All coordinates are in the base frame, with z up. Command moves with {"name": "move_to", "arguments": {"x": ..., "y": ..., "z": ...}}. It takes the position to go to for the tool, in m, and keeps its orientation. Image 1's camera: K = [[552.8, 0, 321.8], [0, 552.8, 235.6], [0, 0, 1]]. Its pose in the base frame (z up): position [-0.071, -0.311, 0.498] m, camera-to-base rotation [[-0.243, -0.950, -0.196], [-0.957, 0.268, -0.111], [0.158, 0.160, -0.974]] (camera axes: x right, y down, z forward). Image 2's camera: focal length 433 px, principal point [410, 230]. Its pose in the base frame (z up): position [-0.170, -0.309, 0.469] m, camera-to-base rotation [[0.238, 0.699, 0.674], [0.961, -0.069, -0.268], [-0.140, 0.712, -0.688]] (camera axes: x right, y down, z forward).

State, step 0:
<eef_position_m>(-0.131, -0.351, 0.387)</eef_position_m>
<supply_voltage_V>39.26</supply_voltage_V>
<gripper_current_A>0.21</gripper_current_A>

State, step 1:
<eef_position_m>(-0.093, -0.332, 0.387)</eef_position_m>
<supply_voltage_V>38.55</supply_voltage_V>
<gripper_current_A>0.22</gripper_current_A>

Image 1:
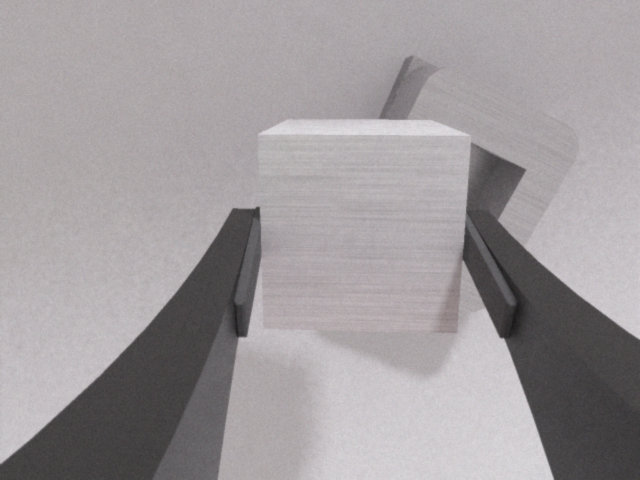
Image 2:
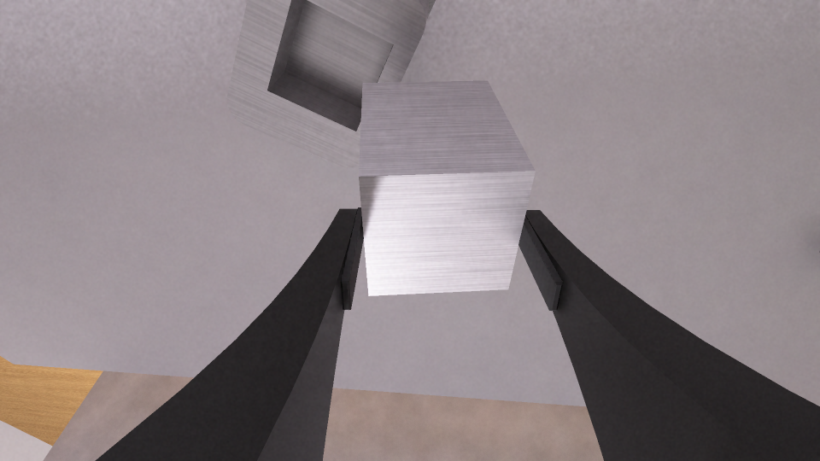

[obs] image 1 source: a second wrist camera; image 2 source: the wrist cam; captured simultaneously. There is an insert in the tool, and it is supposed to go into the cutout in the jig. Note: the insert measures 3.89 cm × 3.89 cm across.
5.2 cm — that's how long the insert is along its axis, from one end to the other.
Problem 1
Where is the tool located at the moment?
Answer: (-0.093, -0.332, 0.387)
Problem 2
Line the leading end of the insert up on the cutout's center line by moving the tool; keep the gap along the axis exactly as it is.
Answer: {"name": "move_to", "arguments": {"x": -0.113, "y": -0.368, "z": 0.388}}
